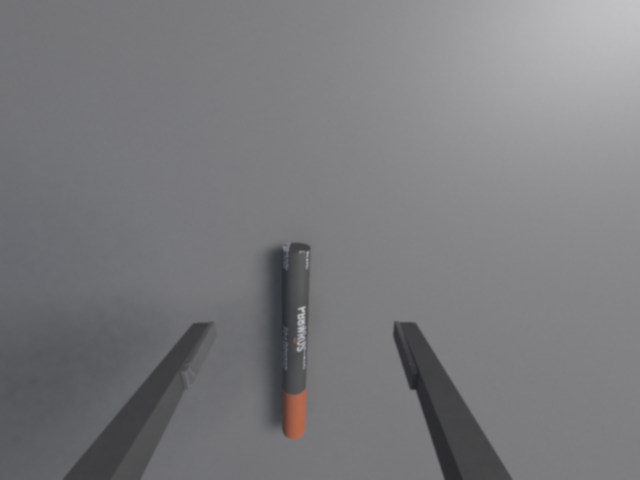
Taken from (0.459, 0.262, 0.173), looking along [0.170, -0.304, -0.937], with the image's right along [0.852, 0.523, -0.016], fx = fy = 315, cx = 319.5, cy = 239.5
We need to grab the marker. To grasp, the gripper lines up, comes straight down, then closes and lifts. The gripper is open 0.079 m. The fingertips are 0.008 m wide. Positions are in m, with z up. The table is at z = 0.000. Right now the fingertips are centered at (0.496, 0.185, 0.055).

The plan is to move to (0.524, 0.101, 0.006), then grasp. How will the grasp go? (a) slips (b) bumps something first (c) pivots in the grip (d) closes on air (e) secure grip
e

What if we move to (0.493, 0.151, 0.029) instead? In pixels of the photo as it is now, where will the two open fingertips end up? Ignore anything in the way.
(200, 339) and (342, 339)

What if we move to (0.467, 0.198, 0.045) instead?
(176, 264) and (353, 263)

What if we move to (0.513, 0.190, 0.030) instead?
(264, 306) and (415, 306)

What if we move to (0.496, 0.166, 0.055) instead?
(199, 356) and (369, 357)
